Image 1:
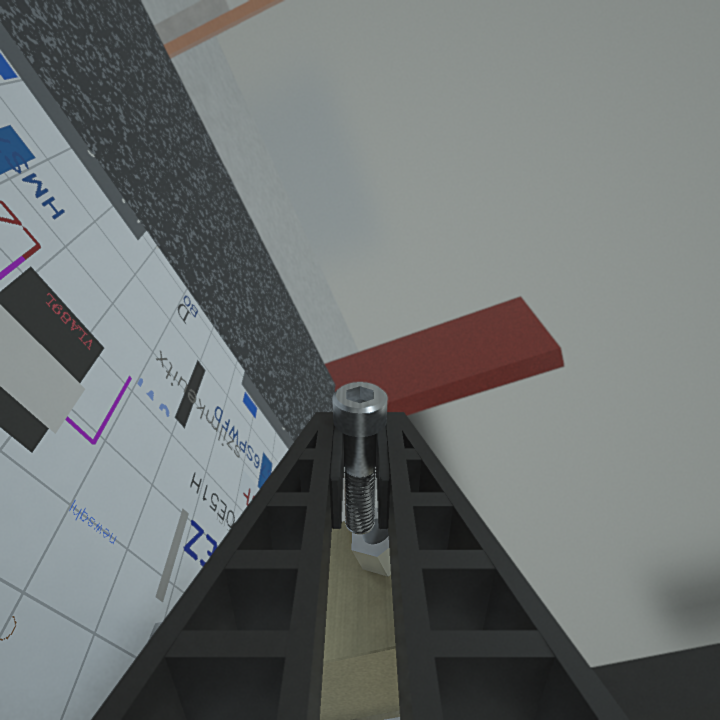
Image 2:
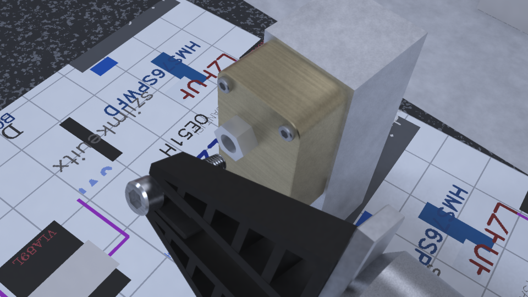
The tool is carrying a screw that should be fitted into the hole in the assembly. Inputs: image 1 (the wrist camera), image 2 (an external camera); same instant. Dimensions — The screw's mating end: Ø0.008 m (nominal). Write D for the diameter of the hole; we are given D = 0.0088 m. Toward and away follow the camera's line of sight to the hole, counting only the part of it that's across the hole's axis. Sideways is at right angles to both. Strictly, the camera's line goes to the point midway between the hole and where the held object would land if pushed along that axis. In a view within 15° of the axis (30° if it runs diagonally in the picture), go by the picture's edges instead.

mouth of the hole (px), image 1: (376, 530)
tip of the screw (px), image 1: (359, 523)
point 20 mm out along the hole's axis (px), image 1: (349, 480)
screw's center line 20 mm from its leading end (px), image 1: (359, 465)
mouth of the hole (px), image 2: (228, 143)
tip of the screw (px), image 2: (219, 163)
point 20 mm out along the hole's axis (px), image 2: (189, 172)
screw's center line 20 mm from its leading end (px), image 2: (181, 179)
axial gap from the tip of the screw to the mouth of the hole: 8.1 mm
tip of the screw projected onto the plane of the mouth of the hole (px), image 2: (234, 151)
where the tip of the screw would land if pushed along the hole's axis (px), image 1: (370, 543)
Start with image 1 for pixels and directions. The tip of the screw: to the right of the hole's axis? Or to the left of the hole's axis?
left
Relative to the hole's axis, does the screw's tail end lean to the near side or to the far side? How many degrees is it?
near side, 8°
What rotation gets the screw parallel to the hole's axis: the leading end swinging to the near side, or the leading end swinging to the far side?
near side
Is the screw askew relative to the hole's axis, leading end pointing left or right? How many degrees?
left, 20°
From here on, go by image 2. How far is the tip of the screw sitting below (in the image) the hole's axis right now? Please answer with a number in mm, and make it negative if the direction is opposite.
4.0
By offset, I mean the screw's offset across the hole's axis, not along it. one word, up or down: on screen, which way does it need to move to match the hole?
up
